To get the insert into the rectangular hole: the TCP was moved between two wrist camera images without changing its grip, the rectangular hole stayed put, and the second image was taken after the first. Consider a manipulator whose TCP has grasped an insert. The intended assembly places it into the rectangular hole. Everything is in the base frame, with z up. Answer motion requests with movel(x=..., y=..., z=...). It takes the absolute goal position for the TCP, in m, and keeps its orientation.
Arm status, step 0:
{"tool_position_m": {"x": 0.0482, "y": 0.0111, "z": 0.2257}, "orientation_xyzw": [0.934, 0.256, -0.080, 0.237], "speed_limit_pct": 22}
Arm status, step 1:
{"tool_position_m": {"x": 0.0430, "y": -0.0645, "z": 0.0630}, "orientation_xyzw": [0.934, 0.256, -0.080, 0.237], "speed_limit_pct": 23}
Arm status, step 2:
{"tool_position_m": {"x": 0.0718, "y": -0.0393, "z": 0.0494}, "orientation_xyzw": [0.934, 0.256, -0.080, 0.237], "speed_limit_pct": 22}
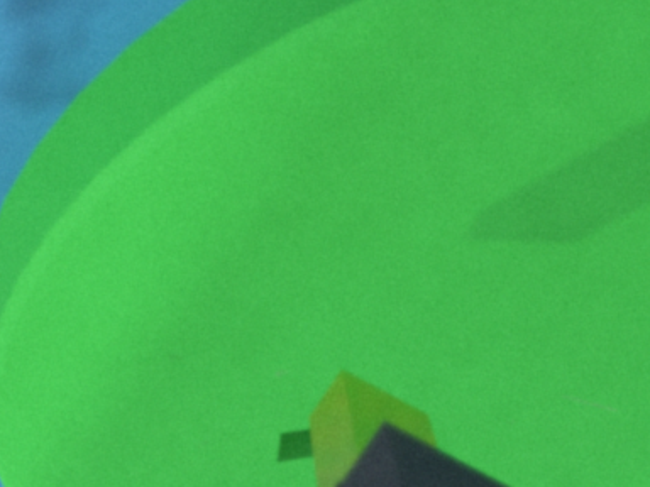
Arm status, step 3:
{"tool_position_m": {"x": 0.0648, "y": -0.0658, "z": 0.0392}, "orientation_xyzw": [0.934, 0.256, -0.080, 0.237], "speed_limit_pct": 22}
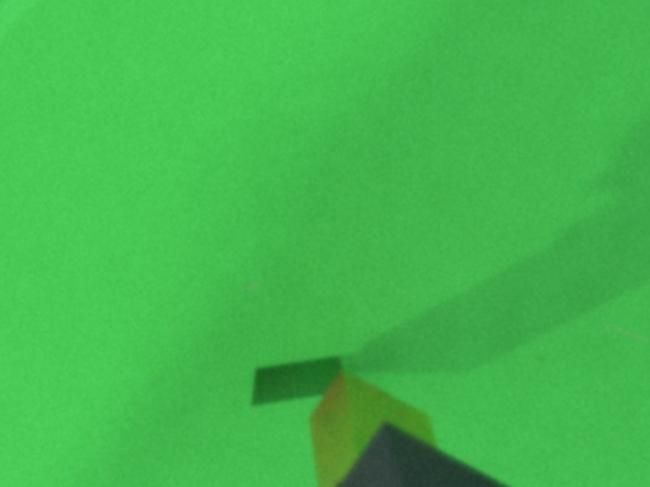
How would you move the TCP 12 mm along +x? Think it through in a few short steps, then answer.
Now at {"x": 0.0648, "y": -0.0658, "z": 0.0392}
Move by {"x": 0.0120, "y": 0.0000, "z": 0.0000}
x: 0.0648 + 0.0120 = 0.0768
y: -0.0658 + 0.0000 = -0.0658
z: 0.0392 + 0.0000 = 0.0392
=> movel(x=0.0768, y=-0.0658, z=0.0392)
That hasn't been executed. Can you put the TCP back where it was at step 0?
movel(x=0.0482, y=0.0111, z=0.2257)
